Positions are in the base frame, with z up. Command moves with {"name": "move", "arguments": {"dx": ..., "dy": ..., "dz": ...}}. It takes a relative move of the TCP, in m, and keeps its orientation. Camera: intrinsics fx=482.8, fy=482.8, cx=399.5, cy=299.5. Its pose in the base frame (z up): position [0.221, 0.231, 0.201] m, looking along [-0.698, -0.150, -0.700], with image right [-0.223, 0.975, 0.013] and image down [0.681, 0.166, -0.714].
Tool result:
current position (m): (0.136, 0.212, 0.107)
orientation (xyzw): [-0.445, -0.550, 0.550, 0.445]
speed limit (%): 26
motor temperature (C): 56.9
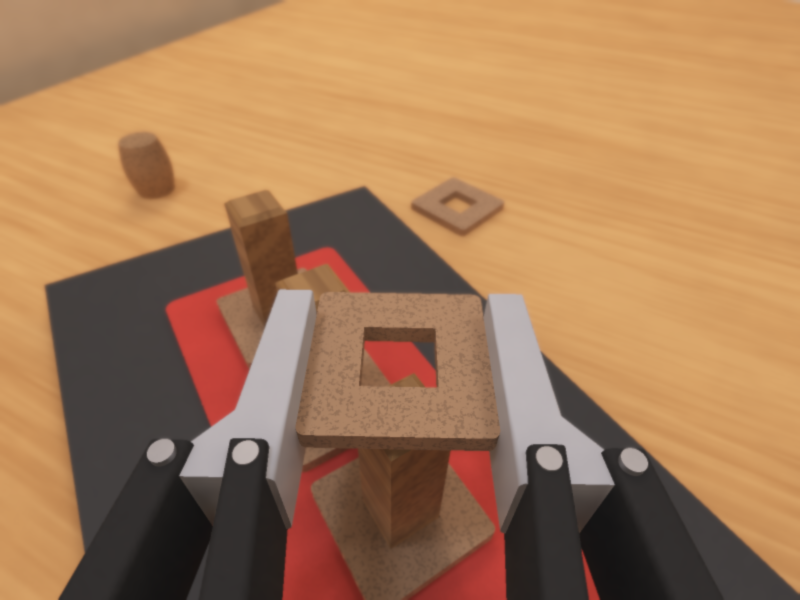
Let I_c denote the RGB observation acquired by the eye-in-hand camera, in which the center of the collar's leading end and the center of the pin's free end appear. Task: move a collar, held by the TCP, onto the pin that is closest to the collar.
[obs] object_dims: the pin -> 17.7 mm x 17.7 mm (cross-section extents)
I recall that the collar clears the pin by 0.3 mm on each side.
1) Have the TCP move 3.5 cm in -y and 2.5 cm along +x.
{"name": "move", "arguments": {"dx": 0.025, "dy": -0.035, "dz": 0.000}}
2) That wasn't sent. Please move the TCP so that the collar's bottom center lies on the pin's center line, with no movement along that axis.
{"name": "move", "arguments": {"dx": 0.010, "dy": 0.003, "dz": 0.000}}
